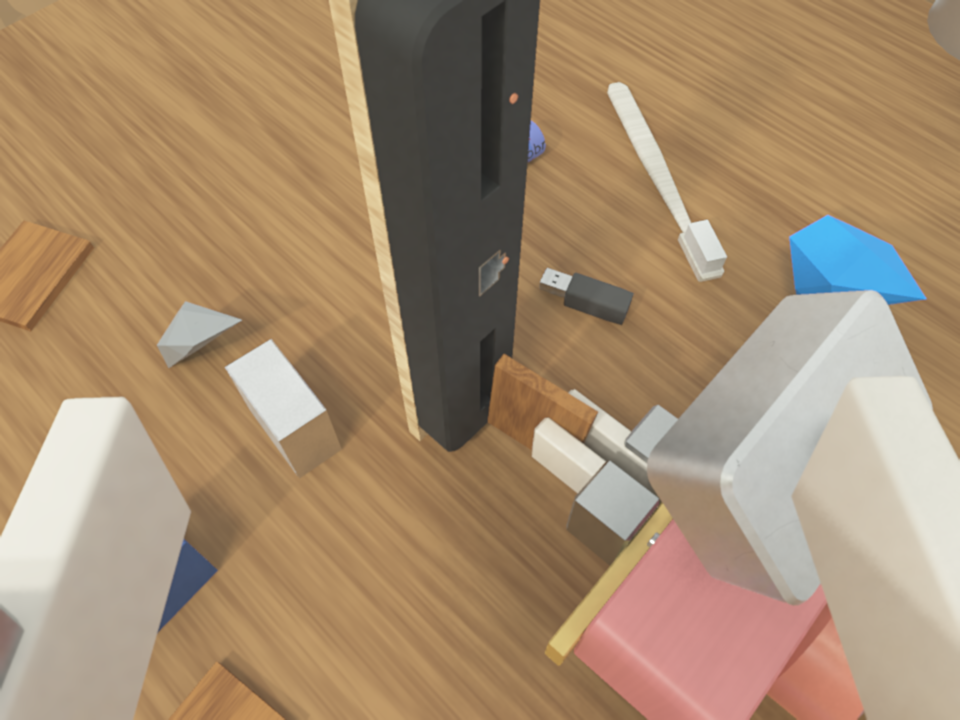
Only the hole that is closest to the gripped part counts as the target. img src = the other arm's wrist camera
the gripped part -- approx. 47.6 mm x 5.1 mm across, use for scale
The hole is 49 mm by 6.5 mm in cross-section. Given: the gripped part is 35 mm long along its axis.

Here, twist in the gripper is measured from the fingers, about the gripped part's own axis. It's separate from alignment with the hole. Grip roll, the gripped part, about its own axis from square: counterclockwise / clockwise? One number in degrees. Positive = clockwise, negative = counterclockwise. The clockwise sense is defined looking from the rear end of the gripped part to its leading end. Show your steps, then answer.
Across its leading end, its midline runs from (490, 396) to (498, 385)
Square in the fingers, that would run from (490, 396) to (498, 385)
So it's rolled about 0°
=> 0
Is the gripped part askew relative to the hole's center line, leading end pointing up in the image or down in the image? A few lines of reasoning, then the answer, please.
Leading end at (494, 390)
10 mm back along its center line: (519, 405)
If it were straight, that would be at (516, 408)
The difference has a component of 3.8 px up in the image
At about 2.91 px/mm, that's 3.8 / 2.91 = 1.3 mm
Its rear end leans asin(1.3 / 10) = 7° that way, so its leading end points down in the image
=> down
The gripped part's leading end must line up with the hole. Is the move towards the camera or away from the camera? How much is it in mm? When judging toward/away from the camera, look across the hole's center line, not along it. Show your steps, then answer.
Leading end at (494, 390), hole at (487, 373)
Gap along the axis ≈ 3.7 mm
Pushed straight in, it lands at (487, 384)
Its miss has a component of 6.9 px away from the camera
Scale that way ≈ 0.93 px/mm
Offset = 6.9 / 0.93 = 7.4 mm
=> 7.4 mm towards
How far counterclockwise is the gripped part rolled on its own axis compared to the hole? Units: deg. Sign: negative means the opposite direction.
+1
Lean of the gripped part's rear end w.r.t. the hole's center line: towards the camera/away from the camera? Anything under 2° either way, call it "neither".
away
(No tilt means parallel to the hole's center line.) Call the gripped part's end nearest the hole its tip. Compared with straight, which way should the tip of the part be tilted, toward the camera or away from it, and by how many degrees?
Away from the camera, 7°
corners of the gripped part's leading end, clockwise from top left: (503, 353), (494, 411), (487, 422), (495, 365)
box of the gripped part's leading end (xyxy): [487, 353, 503, 422]
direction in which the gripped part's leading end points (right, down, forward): [-0.83, -0.52, 0.21]
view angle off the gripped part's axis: 79°
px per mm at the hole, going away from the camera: 1.0
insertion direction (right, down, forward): [-0.73, -0.60, 0.34]
